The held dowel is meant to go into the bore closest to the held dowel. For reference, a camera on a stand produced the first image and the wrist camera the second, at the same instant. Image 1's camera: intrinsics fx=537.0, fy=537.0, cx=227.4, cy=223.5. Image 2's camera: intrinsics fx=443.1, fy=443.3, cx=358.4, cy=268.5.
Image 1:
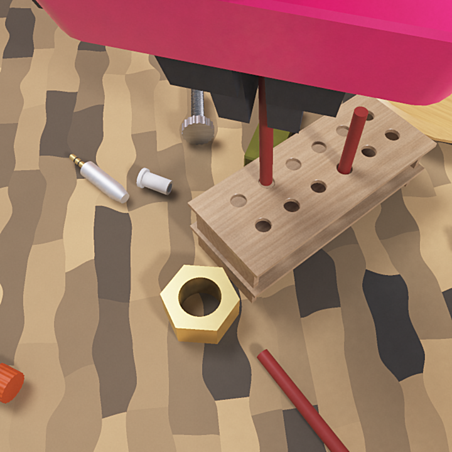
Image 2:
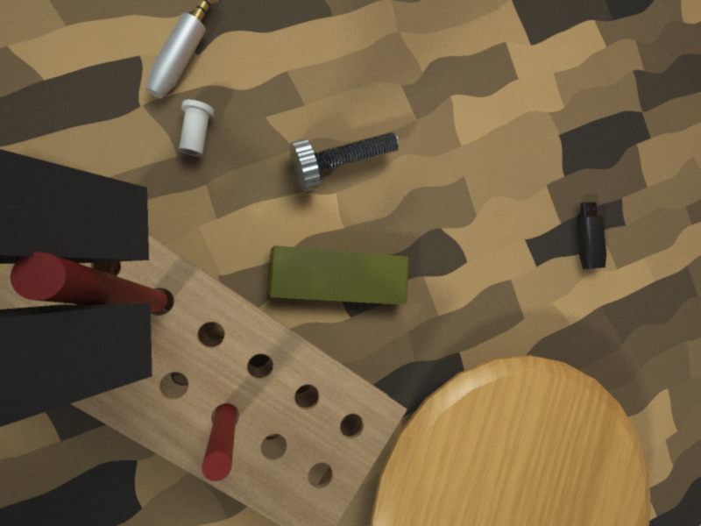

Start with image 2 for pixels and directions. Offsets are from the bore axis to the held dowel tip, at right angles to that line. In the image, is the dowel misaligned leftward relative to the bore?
Yes
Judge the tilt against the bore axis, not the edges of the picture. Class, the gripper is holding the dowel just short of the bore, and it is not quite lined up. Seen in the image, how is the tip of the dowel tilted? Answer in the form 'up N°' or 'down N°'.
down 4°
